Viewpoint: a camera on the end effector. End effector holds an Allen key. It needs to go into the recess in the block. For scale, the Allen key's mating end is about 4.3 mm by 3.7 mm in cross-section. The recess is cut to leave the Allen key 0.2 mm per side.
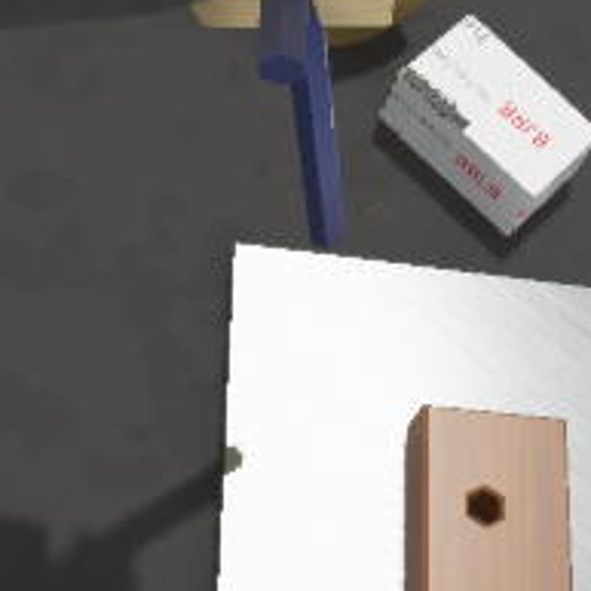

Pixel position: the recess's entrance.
(485, 506)
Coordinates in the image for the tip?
(327, 235)
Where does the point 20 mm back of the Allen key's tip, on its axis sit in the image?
(316, 130)
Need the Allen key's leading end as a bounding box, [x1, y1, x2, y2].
[310, 219, 344, 250]
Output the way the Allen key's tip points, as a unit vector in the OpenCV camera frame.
[-0.02, 0.54, 0.84]
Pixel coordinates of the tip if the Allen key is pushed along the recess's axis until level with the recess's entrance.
(278, 334)
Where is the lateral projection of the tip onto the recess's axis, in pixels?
(556, 424)
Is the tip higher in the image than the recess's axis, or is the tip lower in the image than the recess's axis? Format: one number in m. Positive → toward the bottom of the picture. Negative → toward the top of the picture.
-0.019
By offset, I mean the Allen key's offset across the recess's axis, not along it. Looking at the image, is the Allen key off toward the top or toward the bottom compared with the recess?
It's off toward the top of the image.
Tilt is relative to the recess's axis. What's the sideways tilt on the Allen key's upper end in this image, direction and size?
Left, 16.7°
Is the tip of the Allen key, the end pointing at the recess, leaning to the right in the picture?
Yes
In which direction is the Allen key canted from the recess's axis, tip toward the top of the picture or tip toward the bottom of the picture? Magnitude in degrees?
3.8° down
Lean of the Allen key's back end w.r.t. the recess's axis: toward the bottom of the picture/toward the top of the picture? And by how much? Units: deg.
3.8° up
